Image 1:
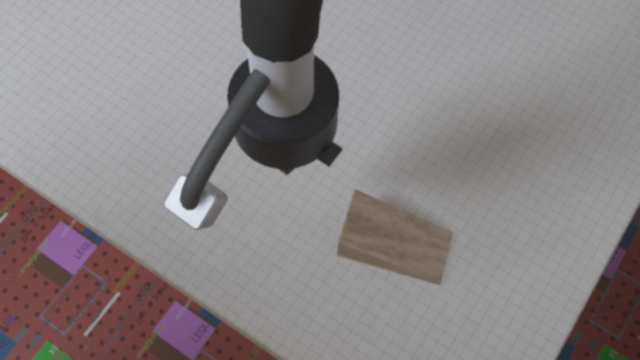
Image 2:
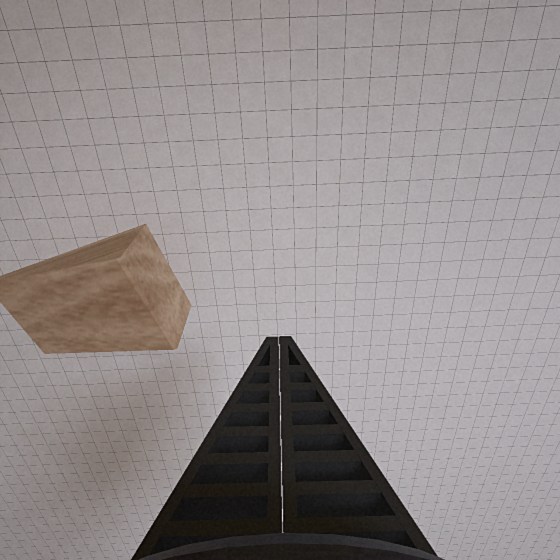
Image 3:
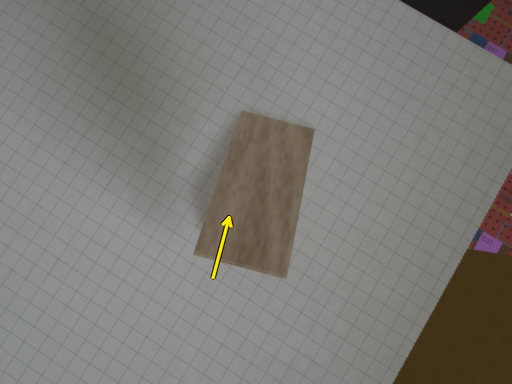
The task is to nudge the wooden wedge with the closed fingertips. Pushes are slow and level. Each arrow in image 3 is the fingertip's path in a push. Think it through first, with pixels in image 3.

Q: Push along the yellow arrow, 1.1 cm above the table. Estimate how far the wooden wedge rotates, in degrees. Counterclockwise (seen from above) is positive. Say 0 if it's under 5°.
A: Center of mass: [255, 206]
Path: [213, 277] to [229, 217]
Looking along the push, its line passes 1.6 cm left of the center of mass.
Pushing on the left turns it clockwise.
Answer: -24
